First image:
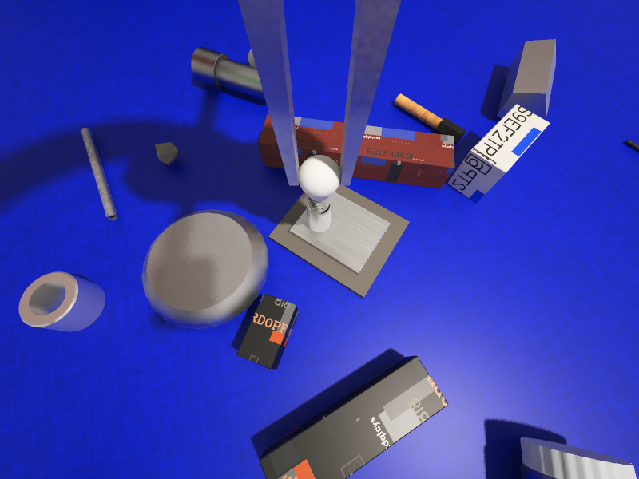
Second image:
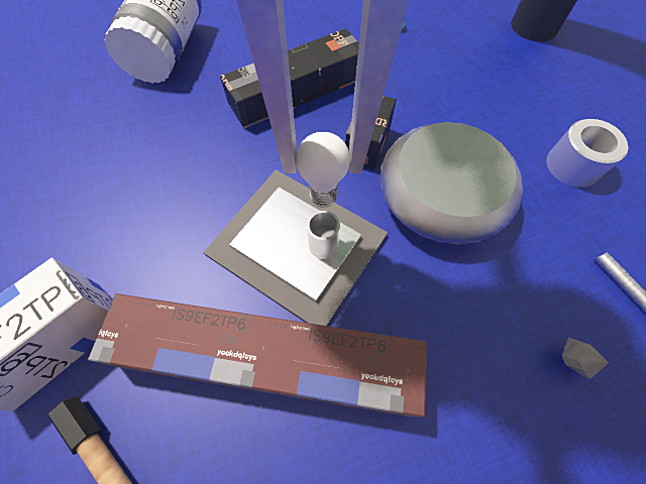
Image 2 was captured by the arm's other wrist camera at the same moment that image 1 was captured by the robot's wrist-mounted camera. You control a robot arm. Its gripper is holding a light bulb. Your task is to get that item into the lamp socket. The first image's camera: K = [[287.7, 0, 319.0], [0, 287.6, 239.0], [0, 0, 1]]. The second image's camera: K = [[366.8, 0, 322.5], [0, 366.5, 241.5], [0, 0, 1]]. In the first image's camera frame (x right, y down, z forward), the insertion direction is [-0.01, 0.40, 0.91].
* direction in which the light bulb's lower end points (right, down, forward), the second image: [0.01, 0.45, 0.90]
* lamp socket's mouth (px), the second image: (323, 224)
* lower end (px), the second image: (323, 196)
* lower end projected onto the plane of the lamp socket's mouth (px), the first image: (318, 214)
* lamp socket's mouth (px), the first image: (319, 204)
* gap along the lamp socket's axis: 15.6 mm

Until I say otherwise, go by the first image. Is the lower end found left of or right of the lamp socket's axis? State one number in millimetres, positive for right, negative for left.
-0.1

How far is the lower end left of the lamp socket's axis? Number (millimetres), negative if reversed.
0.1
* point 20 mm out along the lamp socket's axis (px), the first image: (319, 189)

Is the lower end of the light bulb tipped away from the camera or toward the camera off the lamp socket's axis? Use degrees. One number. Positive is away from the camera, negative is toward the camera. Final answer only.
1
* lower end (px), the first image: (319, 203)
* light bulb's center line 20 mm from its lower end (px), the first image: (319, 186)
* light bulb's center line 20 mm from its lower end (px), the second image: (323, 172)
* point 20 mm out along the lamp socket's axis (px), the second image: (323, 205)
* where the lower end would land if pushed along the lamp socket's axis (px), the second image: (323, 212)

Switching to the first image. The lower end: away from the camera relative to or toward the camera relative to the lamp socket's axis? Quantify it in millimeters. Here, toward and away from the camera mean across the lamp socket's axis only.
toward, 8.0 mm
